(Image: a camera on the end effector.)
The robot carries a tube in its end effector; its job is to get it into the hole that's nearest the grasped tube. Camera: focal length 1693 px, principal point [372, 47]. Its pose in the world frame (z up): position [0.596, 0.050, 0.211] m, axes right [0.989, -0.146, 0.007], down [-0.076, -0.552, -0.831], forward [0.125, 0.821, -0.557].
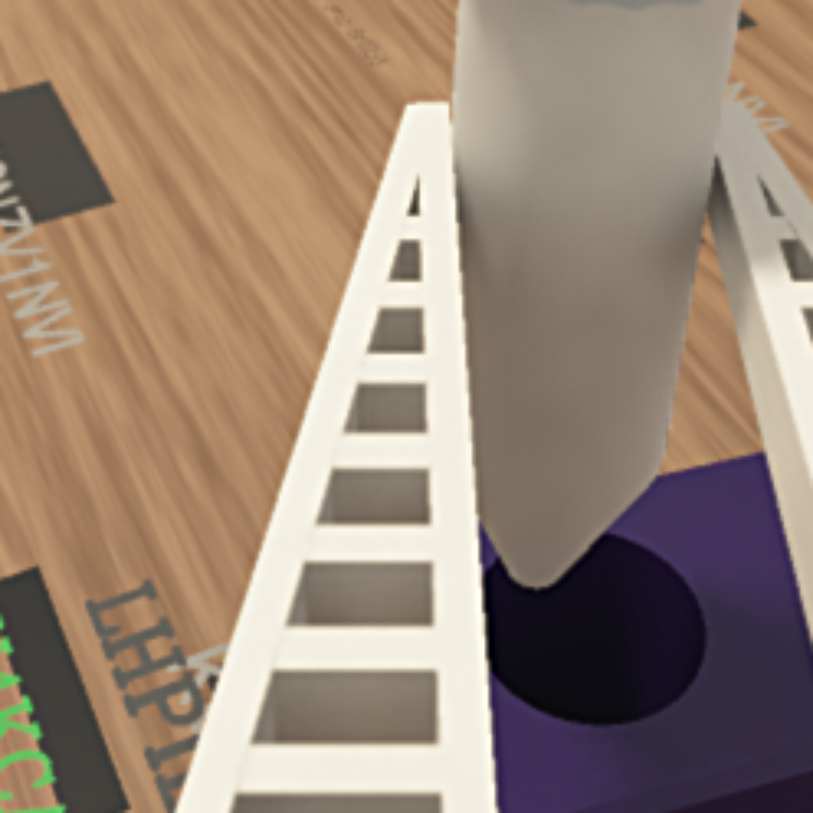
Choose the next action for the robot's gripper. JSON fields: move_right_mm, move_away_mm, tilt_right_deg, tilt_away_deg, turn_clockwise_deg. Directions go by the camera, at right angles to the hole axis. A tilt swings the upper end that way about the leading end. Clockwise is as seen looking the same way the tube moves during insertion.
{"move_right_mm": 6.9, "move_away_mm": 2.7, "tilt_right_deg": -1, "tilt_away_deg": 0, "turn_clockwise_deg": 0}
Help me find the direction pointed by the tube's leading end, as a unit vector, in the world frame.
[-0.01, 0.00, -1.00]
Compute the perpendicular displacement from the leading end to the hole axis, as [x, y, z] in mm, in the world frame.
[7.4, 0.4, 0.0]
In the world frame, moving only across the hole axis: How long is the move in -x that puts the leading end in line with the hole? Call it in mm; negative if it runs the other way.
-7.4
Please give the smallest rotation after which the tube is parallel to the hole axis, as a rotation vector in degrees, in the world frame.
[0, -1, 0]
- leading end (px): [534, 565]
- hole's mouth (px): [588, 621]
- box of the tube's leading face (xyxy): [507, 543, 561, 587]
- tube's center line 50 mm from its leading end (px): [572, 228]
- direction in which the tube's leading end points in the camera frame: [-0.02, 0.83, 0.56]
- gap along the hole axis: 11.9 mm
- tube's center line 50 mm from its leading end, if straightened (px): [564, 228]
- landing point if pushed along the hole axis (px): [528, 631]
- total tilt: 1°
